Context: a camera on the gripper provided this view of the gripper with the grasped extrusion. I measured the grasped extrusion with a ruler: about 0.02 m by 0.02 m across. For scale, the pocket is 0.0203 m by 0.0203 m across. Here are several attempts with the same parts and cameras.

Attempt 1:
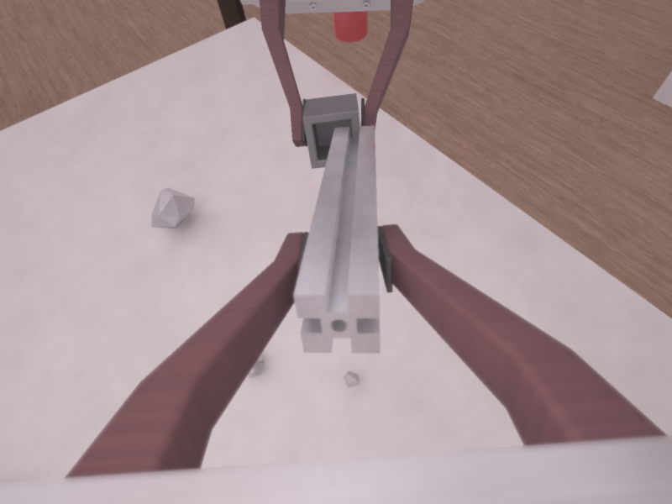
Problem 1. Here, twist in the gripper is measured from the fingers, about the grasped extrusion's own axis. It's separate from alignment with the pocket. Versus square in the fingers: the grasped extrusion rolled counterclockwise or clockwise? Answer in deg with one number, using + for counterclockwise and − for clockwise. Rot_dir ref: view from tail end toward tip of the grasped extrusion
0
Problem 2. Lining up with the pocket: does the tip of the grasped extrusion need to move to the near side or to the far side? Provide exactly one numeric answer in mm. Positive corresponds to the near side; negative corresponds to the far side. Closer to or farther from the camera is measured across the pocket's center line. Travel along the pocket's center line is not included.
0.0
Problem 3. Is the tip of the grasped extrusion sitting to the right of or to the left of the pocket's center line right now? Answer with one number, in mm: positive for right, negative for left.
11.2
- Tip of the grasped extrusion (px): (355, 146)
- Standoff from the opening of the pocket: 7.7 mm

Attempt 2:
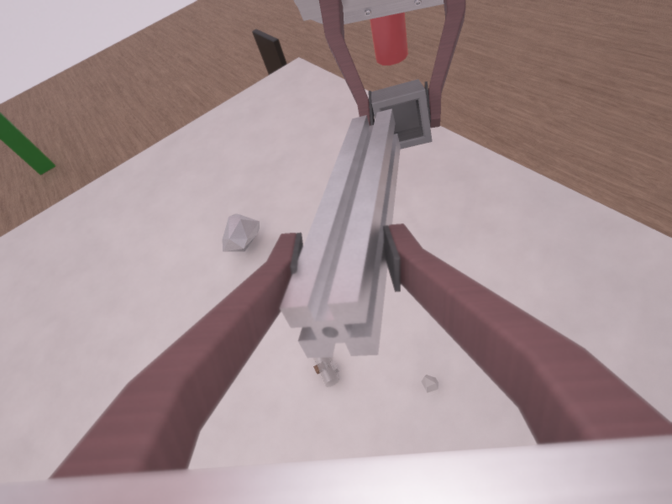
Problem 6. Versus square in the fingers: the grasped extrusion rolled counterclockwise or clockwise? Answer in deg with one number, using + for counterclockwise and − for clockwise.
13
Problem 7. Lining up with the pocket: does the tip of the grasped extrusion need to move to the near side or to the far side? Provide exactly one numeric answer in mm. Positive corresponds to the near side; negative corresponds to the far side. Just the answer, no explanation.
-5.6
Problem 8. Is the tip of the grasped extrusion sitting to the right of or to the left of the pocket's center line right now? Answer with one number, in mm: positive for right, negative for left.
-14.2
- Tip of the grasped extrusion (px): (376, 133)
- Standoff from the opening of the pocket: 24.3 mm

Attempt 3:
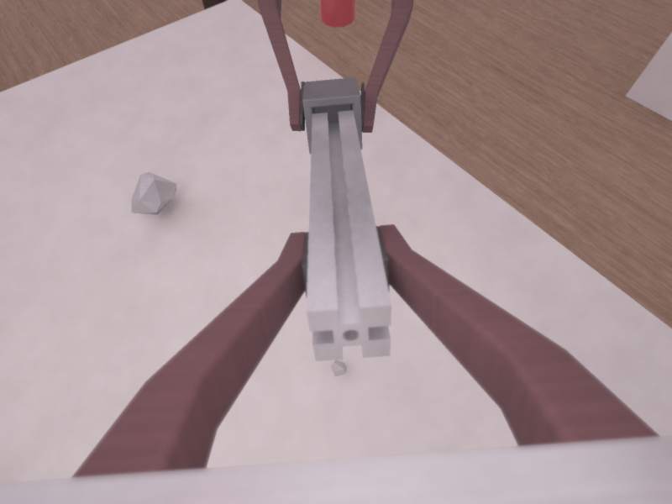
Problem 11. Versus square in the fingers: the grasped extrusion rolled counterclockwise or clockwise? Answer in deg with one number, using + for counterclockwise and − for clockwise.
0
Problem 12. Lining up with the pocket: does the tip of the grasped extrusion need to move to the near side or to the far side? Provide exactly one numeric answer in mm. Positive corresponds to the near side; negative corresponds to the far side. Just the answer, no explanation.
0.0
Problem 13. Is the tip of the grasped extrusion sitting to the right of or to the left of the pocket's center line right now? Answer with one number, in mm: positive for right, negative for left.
0.0
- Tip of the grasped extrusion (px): (334, 131)
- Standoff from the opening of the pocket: 7.1 mm

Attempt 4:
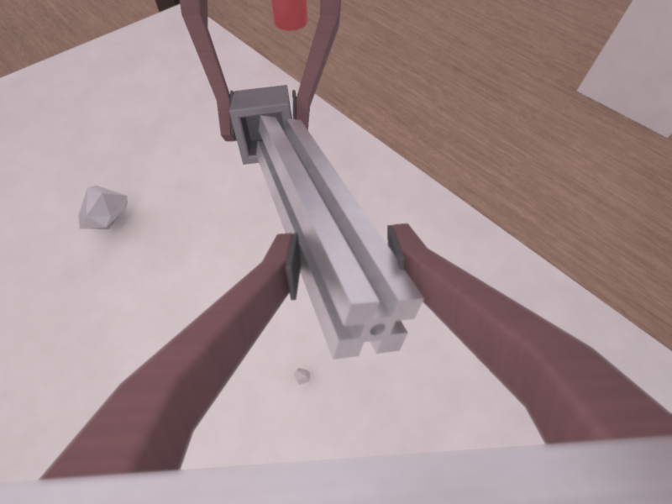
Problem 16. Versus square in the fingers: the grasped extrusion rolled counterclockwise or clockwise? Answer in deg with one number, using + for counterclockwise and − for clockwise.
-18
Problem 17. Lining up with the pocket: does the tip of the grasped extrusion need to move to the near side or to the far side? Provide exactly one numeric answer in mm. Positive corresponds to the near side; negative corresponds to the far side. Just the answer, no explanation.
-1.6
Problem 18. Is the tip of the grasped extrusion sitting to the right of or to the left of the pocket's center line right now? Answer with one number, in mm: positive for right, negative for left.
6.7
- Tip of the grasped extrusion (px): (278, 137)
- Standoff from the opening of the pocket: 5.3 mm

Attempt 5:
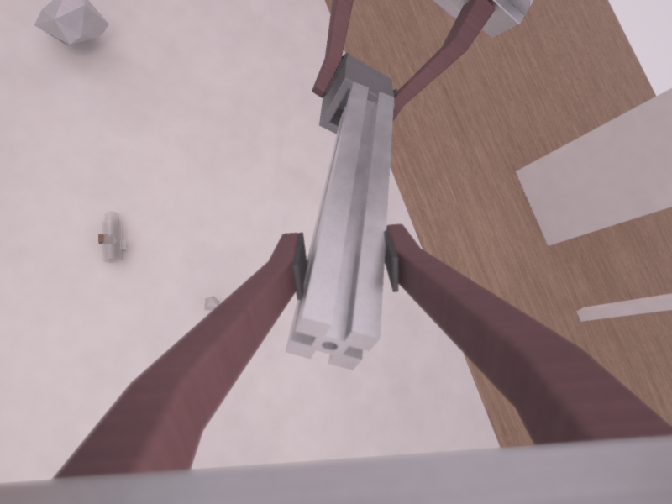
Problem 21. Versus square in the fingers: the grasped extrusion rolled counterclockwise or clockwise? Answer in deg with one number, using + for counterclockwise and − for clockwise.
-22
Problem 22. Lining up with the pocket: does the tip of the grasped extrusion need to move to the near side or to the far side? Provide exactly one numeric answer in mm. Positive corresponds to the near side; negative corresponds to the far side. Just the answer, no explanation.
-9.7
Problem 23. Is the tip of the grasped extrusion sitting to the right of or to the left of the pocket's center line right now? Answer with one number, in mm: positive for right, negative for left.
5.1
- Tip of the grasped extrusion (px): (366, 108)
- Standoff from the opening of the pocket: 10.8 mm

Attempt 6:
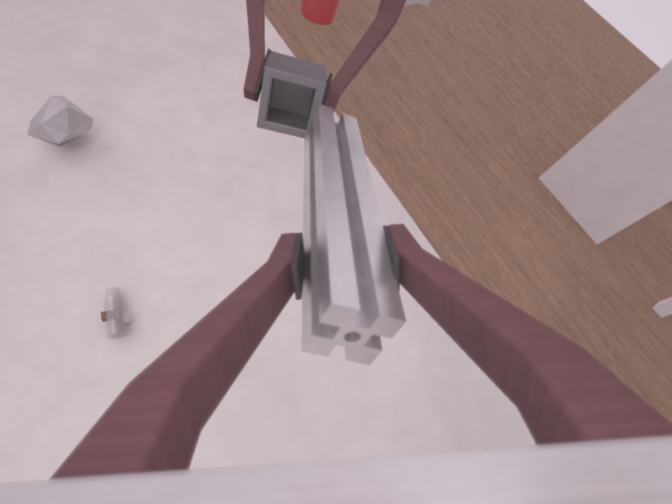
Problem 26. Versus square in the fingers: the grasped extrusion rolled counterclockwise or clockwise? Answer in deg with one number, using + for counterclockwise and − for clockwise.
-28
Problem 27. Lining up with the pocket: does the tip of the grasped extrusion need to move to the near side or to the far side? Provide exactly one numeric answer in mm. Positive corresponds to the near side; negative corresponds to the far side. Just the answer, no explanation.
9.9
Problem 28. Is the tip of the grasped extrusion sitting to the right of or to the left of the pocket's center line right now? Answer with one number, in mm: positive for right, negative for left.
19.8
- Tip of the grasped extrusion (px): (329, 129)
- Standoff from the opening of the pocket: 0.5 mm
